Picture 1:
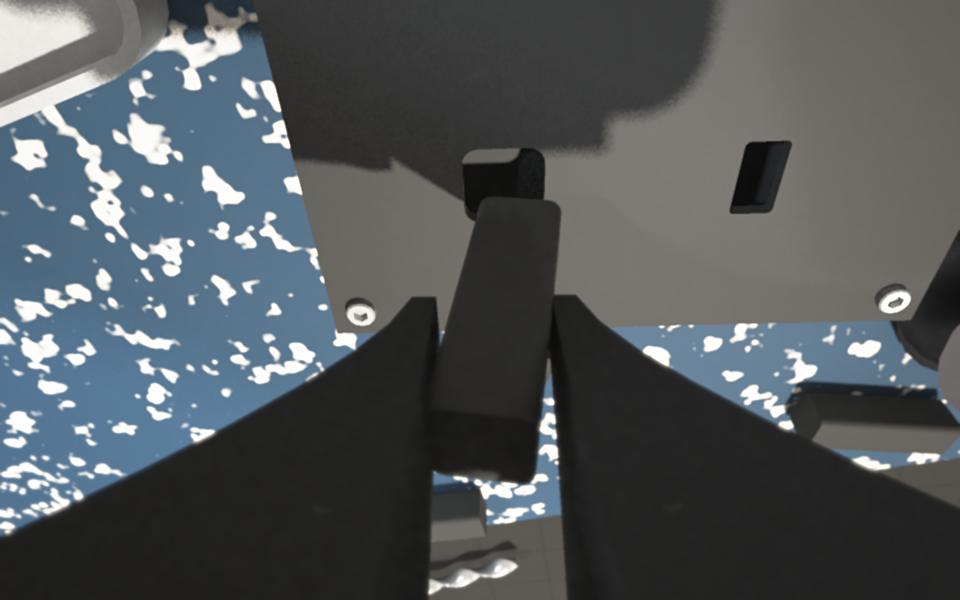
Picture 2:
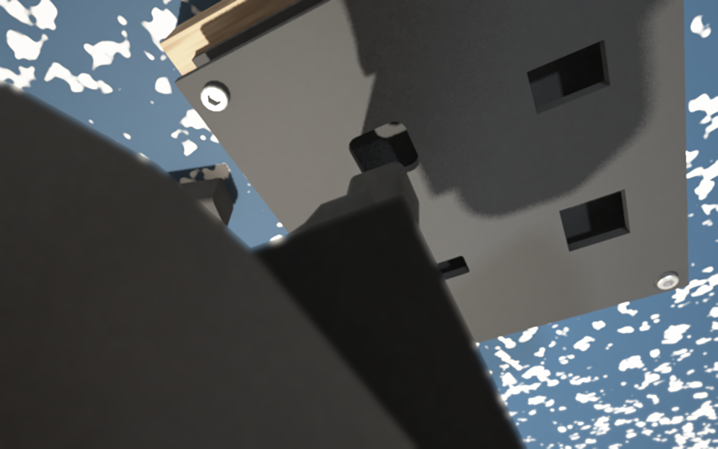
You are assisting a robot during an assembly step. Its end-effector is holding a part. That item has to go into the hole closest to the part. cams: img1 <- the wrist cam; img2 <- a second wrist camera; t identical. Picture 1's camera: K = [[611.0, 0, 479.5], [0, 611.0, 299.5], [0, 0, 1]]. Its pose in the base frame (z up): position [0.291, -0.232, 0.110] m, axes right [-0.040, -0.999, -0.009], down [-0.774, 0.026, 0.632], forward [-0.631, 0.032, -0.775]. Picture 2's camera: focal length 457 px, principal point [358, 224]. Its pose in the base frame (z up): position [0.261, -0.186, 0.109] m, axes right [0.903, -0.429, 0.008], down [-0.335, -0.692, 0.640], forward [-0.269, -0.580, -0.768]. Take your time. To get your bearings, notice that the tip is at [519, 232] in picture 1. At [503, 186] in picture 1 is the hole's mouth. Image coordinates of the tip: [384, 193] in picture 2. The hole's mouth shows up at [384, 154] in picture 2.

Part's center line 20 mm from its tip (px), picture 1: [501, 332]
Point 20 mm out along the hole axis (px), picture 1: [507, 263]
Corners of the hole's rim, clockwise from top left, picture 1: [460, 150], [546, 147], [543, 220], [465, 223]
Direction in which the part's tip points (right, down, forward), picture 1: [0.16, -0.67, 0.73]
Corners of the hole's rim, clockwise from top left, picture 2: [344, 142], [401, 117], [423, 166], [369, 187]
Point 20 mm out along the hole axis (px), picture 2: [390, 213]
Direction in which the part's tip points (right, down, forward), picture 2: [0.10, -0.55, 0.83]
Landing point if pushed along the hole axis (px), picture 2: [381, 164]
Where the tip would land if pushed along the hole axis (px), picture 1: [516, 195]
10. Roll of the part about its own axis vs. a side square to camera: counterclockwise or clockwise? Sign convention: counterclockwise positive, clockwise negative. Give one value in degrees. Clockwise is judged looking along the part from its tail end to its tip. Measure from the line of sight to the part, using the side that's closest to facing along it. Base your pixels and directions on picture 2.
28.3
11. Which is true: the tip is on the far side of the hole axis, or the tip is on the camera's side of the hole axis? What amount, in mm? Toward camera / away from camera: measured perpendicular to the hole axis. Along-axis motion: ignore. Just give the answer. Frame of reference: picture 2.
2 mm to the far side
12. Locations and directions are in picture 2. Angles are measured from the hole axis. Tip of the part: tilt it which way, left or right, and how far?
5.6° to the left
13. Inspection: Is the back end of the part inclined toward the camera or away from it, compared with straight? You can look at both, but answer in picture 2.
The back end is inclined 7.2° toward the camera.
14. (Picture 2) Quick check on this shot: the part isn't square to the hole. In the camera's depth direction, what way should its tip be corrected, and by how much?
Toward the camera, 7.2°
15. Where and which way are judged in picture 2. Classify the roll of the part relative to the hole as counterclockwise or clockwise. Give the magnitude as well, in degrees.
0.9° clockwise
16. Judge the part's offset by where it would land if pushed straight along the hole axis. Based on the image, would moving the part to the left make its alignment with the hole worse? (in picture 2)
Yes
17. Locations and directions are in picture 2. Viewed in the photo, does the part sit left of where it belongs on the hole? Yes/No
Yes
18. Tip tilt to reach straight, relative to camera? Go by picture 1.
2.6° away from the camera.
